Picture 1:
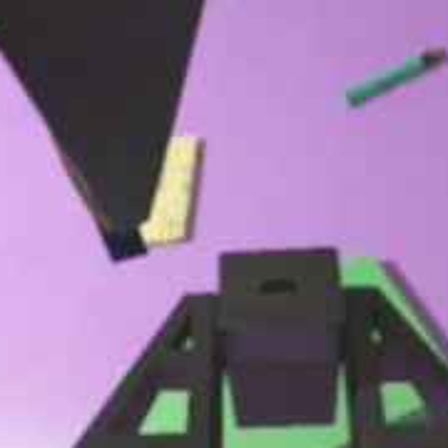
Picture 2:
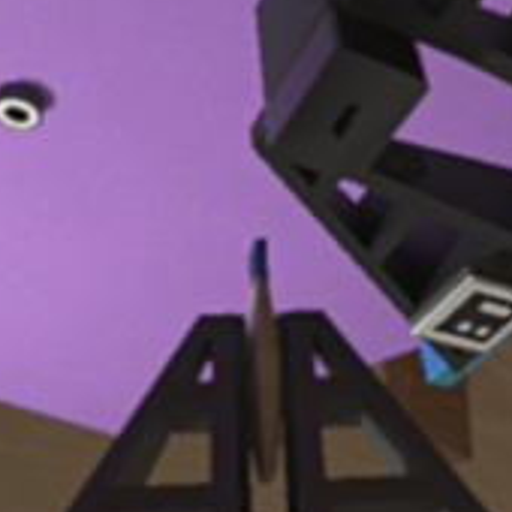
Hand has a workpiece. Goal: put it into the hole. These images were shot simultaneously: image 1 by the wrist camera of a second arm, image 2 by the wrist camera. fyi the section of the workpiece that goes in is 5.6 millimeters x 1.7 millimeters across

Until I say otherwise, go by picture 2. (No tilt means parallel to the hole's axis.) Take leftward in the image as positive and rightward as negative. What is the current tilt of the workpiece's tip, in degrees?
-2°
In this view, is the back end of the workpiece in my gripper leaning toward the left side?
Yes
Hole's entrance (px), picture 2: (346, 120)
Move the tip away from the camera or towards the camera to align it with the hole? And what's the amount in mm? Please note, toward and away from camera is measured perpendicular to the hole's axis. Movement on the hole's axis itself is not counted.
Towards, 16.0 mm
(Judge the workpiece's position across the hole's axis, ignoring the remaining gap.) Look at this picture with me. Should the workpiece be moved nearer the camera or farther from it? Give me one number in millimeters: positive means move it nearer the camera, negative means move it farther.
+16.0 mm
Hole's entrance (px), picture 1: (279, 286)
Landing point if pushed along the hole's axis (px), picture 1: (137, 279)
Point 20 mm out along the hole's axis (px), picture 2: (366, 234)
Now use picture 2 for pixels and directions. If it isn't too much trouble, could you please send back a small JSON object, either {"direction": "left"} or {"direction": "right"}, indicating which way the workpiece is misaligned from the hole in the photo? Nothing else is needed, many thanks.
{"direction": "left"}
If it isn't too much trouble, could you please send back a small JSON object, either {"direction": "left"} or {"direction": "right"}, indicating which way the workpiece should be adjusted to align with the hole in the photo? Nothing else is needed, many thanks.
{"direction": "right"}
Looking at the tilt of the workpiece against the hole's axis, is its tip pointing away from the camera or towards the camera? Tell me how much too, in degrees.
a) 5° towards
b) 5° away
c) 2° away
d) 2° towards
d
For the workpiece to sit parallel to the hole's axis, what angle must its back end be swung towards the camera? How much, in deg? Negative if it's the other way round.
2
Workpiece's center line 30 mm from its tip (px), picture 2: (265, 435)
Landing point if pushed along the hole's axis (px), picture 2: (254, 220)
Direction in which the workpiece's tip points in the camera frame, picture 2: [-0.03, -0.84, 0.54]
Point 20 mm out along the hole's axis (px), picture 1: (275, 186)
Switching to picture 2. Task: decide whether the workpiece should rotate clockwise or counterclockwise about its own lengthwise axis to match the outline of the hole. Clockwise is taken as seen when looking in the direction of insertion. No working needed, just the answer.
Clockwise
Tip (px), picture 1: (130, 255)
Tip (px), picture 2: (256, 248)
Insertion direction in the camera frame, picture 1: [0.06, 0.55, 0.83]
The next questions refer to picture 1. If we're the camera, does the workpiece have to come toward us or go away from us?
toward us
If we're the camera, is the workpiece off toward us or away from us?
away from us
